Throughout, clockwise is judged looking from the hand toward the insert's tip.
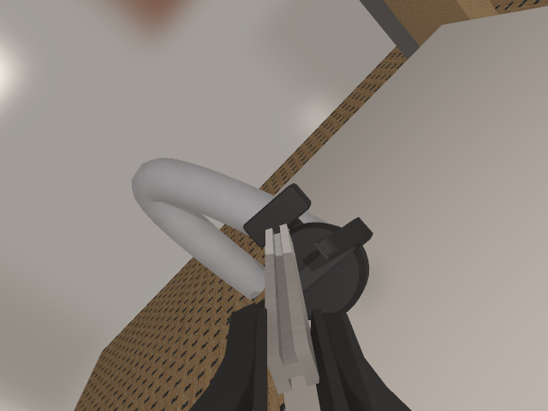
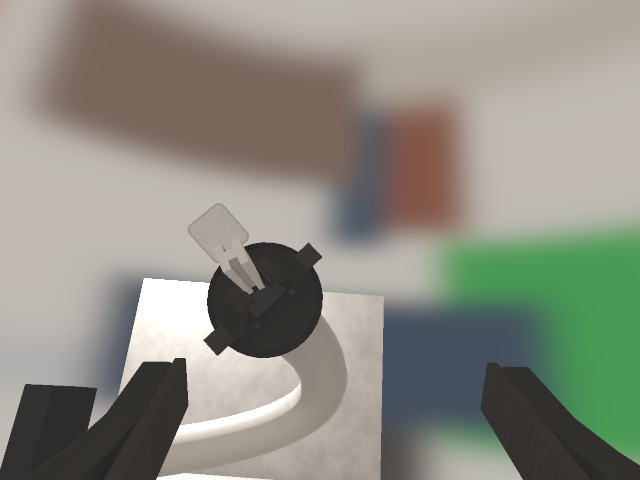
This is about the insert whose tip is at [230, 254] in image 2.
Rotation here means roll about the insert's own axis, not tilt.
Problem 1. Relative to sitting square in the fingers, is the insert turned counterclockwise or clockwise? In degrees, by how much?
19 deg counterclockwise
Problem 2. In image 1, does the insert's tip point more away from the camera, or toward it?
away
